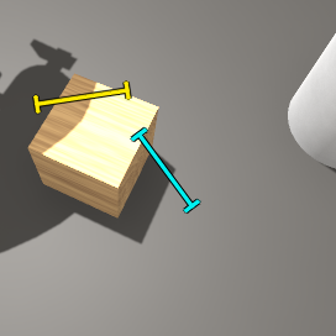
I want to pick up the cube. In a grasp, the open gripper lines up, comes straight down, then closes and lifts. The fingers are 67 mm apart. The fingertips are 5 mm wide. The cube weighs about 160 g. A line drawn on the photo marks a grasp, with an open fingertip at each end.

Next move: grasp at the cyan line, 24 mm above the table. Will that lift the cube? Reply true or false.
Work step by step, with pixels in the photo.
Open fingertips: [139, 134] and [191, 206]
Way in: a finger hits the cube at [139, 108].
Answer: false
